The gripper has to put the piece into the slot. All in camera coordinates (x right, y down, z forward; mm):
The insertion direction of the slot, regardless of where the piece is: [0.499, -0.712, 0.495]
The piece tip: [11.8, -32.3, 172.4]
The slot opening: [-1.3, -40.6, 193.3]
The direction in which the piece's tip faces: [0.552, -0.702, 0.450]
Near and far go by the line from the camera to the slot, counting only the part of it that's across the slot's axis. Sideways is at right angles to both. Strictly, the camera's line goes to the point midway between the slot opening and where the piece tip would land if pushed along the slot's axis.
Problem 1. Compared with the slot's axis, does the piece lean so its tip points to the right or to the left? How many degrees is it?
2° right
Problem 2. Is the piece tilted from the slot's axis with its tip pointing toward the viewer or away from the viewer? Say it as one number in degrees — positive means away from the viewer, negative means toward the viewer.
-3
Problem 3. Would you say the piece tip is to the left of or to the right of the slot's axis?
right
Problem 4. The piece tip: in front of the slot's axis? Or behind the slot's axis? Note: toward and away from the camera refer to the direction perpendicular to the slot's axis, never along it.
in front
